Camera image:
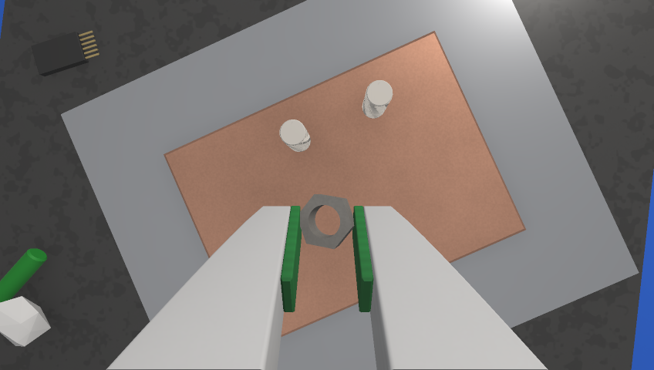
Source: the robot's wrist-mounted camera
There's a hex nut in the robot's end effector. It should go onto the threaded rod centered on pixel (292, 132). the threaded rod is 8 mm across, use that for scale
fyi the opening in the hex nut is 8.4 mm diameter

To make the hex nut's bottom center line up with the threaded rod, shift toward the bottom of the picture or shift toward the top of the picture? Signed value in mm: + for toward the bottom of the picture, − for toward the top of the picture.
-25
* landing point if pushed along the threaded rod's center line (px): [330, 217]
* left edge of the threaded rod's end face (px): [279, 132]
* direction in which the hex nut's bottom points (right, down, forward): [0.23, 0.02, 0.97]

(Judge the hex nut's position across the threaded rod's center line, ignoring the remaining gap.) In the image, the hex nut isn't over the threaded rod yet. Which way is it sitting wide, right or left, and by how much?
Right, 11 mm

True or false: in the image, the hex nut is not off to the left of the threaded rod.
True

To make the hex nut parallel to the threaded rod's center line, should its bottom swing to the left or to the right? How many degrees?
left, 12°

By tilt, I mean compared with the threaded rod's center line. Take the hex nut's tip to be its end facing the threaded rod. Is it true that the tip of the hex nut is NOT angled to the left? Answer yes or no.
yes
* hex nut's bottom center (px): [330, 219]

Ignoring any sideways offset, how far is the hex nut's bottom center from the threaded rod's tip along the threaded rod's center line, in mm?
Hard to tell when looking along the axis: probably 0 to 11 mm. A side view would settle it.
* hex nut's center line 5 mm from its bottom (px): [325, 220]
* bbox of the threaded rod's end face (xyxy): [279, 119, 305, 145]
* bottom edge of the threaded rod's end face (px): [292, 145]
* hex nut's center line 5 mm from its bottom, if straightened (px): [329, 221]

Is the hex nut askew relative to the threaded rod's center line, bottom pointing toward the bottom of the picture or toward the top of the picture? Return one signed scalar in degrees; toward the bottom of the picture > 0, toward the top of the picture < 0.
1
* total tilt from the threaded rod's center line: 12°
